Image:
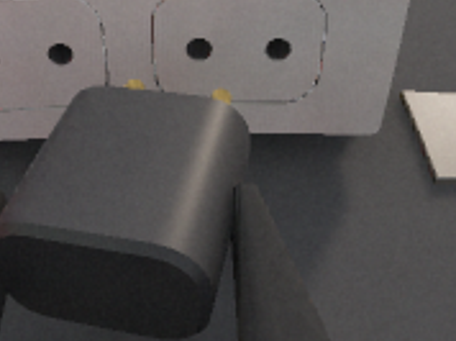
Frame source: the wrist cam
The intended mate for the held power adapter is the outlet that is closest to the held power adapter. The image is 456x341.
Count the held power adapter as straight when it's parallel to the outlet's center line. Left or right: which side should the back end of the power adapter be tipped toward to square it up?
Right

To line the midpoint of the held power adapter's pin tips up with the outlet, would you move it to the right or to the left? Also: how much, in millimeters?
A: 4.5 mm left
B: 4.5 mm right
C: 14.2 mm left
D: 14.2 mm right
D

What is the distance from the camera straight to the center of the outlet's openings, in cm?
14.8 cm

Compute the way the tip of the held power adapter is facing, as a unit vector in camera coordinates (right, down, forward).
[0.23, -0.72, 0.66]

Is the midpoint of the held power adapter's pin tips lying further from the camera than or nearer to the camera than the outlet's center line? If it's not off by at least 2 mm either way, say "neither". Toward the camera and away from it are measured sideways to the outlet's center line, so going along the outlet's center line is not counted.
neither

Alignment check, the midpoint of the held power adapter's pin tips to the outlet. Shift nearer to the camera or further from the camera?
further

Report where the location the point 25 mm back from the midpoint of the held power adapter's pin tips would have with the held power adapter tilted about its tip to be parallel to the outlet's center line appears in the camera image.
[177, 170]

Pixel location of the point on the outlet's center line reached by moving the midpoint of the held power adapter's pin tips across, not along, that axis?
[244, 92]

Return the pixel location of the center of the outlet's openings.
[238, 49]

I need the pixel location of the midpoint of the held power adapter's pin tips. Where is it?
[178, 90]

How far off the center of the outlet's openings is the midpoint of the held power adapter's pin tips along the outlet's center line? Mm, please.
17.6 mm

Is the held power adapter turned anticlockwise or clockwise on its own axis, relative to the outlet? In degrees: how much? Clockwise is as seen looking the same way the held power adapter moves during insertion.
0°

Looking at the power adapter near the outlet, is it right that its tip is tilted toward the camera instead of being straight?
No

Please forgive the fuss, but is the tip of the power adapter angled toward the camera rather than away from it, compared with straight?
No

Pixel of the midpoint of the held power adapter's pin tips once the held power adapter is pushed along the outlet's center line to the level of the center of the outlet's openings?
[179, 47]
